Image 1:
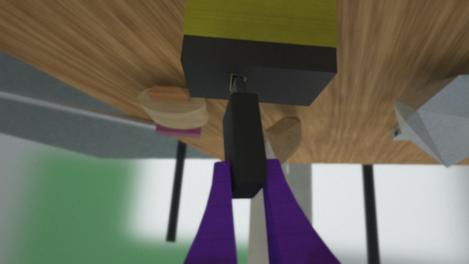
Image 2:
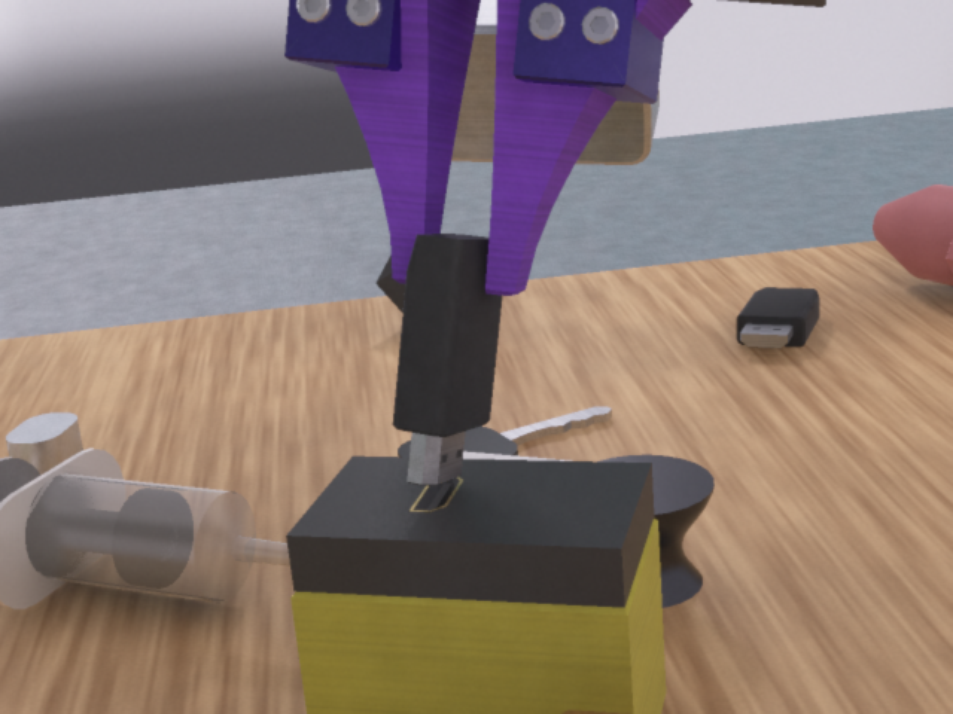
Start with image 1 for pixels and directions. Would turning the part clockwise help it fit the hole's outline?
No.
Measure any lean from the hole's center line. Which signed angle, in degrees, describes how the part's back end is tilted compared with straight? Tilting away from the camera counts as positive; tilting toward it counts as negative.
-13.6°
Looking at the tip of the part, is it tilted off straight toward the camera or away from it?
Away
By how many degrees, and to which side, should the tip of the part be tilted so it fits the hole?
7.5° to the right
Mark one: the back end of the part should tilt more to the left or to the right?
left
